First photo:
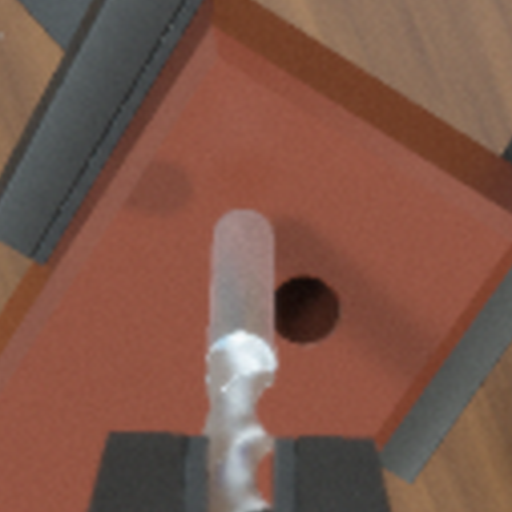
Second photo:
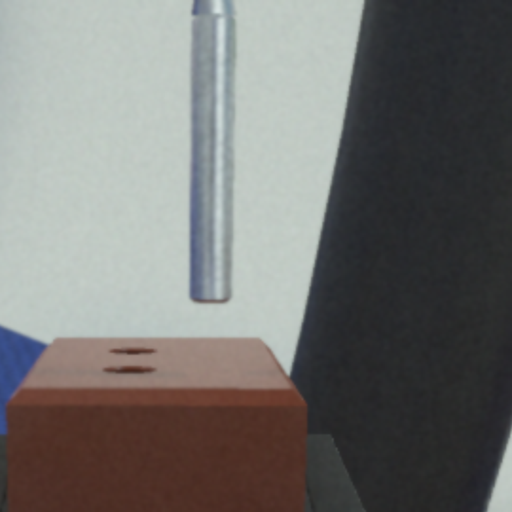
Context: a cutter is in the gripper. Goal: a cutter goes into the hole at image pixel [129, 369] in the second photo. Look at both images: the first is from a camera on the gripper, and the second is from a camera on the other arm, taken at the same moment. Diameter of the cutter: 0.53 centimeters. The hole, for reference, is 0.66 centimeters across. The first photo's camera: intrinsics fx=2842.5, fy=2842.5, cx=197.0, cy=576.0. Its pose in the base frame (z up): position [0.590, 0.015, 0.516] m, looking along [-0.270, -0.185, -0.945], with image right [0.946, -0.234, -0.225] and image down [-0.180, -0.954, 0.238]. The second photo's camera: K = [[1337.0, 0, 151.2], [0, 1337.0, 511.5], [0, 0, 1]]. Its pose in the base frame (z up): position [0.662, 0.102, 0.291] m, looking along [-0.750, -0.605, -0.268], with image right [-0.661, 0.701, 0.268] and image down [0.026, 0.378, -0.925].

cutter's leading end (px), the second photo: (210, 301)
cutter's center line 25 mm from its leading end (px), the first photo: (241, 331)
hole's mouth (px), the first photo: (303, 311)
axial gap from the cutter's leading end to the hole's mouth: 9.2 mm
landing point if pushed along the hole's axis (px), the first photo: (243, 205)
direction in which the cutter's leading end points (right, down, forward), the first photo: [0.02, -0.41, 0.91]
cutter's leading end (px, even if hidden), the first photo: (243, 236)

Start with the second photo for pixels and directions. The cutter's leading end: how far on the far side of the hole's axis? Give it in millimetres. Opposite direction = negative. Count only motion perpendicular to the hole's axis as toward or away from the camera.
-5.5

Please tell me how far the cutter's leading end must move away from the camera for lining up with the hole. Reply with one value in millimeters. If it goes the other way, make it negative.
5.5
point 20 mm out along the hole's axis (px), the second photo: (129, 211)
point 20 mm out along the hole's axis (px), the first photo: (306, 388)
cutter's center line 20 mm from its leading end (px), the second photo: (212, 134)
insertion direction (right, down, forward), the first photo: [0.02, -0.41, 0.91]
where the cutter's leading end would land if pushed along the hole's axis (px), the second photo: (209, 376)
